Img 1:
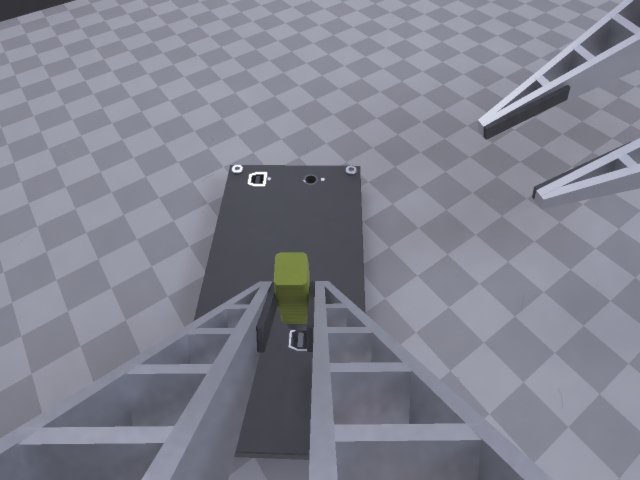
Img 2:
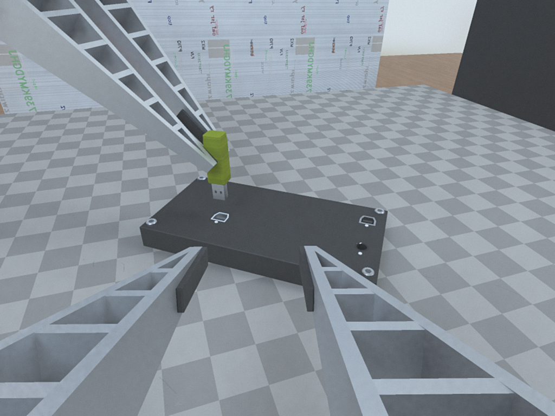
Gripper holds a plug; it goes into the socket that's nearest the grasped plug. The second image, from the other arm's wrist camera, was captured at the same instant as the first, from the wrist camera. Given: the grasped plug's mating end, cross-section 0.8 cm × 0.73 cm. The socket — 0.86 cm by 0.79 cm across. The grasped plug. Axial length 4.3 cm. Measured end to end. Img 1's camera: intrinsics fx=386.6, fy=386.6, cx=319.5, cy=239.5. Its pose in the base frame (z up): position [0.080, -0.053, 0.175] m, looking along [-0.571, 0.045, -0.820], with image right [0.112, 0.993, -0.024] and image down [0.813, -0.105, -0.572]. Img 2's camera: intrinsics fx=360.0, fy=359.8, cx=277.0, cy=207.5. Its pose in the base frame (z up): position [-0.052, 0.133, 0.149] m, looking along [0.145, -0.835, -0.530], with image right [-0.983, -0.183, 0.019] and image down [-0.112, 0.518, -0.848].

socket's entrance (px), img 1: (300,339)
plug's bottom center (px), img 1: (297,321)
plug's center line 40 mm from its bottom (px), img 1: (291,272)
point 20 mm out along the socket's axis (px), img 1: (296,320)
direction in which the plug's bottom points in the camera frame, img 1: [0.00, 0.55, 0.83]
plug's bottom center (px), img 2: (221,196)
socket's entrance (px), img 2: (220,216)
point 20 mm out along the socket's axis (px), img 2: (218,190)
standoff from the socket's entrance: 16 mm
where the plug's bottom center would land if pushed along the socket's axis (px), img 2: (223,217)
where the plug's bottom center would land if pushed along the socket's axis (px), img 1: (300,335)
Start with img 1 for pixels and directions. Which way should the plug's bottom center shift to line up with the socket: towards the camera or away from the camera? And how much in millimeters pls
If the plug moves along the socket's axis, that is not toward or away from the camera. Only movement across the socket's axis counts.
towards, 2 mm
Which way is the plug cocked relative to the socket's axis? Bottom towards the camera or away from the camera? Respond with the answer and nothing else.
away
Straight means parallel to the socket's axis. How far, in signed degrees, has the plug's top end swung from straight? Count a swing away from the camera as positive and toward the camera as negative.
-2°
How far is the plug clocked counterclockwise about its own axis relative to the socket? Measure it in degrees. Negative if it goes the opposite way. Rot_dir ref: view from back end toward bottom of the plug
2
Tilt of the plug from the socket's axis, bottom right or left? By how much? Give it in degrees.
left, 1°
